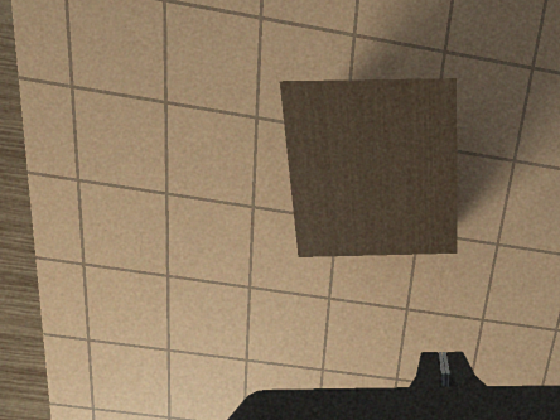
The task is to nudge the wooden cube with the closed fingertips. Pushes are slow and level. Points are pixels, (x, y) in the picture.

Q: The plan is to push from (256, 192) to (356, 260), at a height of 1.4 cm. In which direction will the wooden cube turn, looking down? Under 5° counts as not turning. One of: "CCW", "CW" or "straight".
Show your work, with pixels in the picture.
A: In the picture, it goes mostly right.
The center of mass is at (381, 175).
The push's line passes below the center of mass.
Pushing right, below the center of mass, turns it counterclockwise.
Answer: CCW
